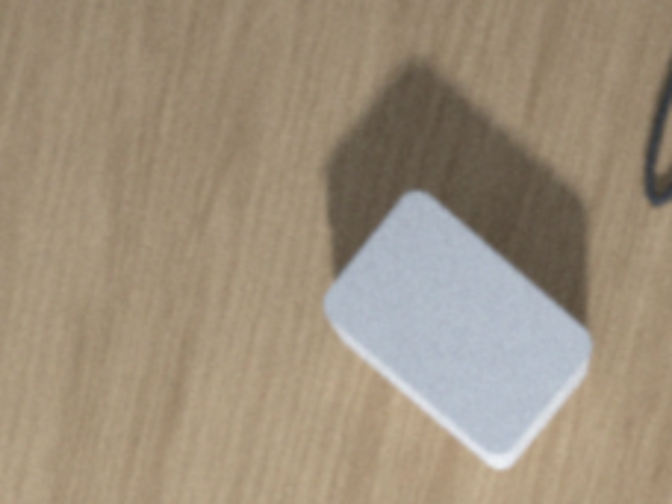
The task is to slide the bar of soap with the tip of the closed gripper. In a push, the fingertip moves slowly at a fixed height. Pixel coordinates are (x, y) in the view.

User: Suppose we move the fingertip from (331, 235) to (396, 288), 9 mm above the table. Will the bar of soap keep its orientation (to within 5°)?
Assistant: Yes.
